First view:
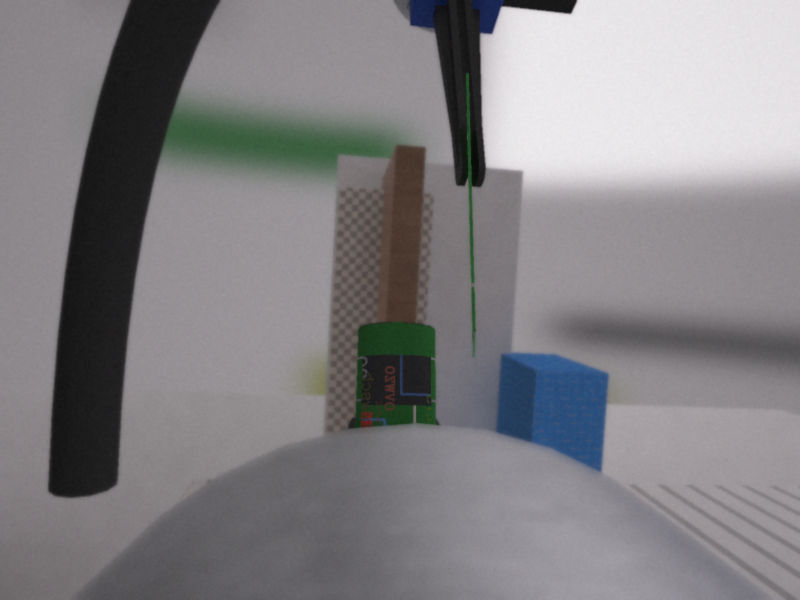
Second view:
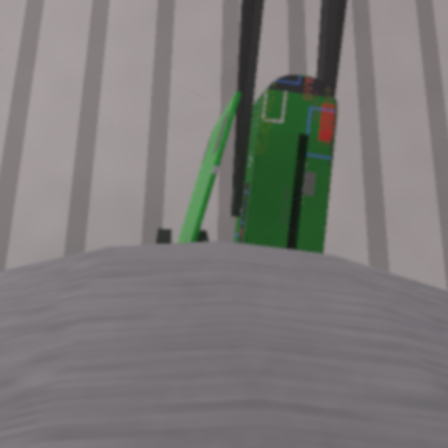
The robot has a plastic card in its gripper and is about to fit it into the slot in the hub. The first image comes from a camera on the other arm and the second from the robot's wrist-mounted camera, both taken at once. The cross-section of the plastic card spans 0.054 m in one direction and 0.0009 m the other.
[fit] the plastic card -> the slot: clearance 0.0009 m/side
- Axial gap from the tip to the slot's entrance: 1.3 mm
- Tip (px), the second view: (181, 234)
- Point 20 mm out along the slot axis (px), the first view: (390, 290)

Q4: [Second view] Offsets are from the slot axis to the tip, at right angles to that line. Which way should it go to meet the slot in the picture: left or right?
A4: Right

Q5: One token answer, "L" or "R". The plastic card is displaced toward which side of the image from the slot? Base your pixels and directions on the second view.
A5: L
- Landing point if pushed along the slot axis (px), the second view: (181, 234)
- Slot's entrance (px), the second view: (292, 242)
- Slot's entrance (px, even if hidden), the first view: (389, 348)
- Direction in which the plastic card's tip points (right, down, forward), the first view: [-0.01, 0.97, -0.25]
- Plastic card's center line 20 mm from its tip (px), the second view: (182, 238)
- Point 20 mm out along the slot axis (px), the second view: (304, 246)

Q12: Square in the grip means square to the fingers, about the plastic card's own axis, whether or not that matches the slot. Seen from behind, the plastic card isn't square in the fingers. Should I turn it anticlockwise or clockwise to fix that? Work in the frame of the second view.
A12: anticlockwise
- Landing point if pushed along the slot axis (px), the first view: (474, 350)
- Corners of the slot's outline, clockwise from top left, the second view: (299, 133), (309, 134), (284, 358), (274, 356)

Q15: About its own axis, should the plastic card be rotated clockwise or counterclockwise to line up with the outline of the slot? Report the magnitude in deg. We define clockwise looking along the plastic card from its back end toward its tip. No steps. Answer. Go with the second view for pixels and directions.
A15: 9.4° counterclockwise

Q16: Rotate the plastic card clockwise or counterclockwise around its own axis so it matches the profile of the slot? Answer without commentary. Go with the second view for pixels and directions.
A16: Counterclockwise

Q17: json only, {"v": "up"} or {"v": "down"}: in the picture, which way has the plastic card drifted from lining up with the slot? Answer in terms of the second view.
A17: {"v": "up"}

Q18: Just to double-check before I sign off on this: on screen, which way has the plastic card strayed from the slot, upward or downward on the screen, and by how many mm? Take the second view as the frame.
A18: Upward, 1.9 mm
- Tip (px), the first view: (473, 346)
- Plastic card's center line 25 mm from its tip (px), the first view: (472, 275)
